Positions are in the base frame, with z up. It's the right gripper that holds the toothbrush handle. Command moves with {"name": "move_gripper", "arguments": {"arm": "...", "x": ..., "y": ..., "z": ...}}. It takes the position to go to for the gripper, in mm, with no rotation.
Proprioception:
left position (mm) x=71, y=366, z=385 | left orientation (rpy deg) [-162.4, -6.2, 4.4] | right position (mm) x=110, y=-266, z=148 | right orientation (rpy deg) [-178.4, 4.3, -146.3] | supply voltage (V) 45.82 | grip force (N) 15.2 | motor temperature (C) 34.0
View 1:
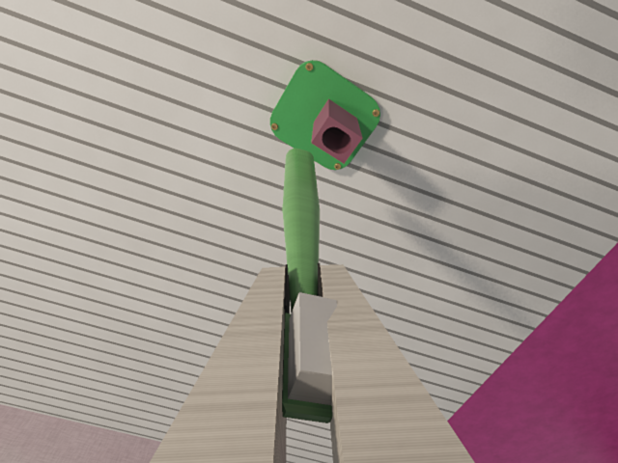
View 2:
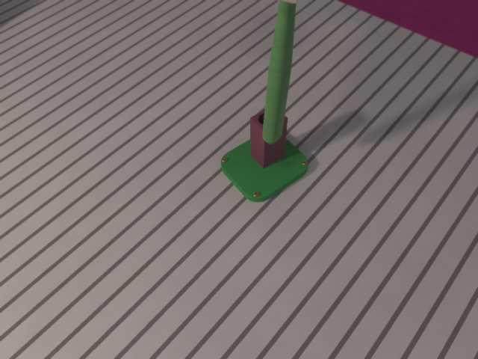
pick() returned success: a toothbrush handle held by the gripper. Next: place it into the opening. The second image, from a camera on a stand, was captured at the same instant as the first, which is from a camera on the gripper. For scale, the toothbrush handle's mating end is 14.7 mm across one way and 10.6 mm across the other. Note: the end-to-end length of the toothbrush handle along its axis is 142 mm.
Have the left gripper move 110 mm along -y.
{"name": "move_gripper", "arguments": {"arm": "left", "x": 71, "y": 256, "z": 385}}
